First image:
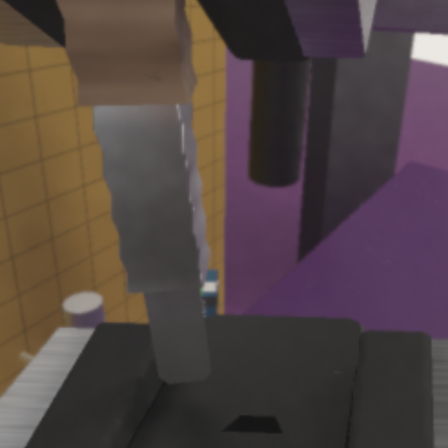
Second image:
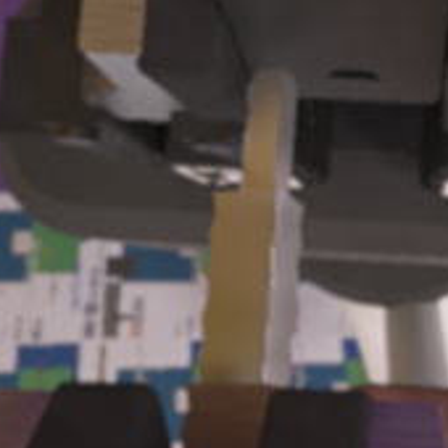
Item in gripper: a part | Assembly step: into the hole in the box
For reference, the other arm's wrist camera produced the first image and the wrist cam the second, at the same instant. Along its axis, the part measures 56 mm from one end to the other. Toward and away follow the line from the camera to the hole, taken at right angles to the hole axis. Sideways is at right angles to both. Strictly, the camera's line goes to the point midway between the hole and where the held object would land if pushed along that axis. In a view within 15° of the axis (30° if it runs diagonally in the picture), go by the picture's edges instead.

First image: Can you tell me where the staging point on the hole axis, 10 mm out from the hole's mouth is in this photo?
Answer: (243, 329)

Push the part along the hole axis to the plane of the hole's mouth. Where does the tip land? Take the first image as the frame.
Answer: (190, 393)

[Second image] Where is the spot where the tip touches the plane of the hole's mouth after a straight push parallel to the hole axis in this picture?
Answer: (273, 53)

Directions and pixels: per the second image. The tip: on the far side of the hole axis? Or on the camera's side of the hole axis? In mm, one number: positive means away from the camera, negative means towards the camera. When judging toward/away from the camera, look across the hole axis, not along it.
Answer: -2.2

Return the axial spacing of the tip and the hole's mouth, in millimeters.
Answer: 1.7 mm

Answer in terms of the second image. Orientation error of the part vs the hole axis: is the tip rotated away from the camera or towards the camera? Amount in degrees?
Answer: Towards, 1°

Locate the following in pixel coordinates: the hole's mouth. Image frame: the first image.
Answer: (254, 424)

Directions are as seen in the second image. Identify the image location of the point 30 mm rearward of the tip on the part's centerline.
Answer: (240, 436)

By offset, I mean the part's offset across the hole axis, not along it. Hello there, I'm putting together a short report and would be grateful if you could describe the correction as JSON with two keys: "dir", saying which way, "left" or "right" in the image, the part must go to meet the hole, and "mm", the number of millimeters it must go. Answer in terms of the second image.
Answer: {"dir": "right", "mm": 7.2}

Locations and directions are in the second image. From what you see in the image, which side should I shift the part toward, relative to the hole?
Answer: The right

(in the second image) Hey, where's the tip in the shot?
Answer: (271, 71)

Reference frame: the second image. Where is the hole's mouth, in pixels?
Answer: (353, 74)

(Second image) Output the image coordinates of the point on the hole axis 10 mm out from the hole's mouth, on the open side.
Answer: (344, 178)

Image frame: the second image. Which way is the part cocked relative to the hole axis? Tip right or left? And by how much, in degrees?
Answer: Left, 2°

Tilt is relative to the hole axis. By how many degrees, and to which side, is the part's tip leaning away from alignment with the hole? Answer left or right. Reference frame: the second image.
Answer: 2 degrees, left

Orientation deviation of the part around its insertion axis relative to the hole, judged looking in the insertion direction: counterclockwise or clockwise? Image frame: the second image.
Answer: counterclockwise

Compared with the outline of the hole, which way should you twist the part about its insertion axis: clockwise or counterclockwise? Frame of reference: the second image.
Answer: Twist it clockwise.

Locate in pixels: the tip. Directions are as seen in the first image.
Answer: (187, 378)

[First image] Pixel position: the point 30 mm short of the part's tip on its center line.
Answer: (133, 39)
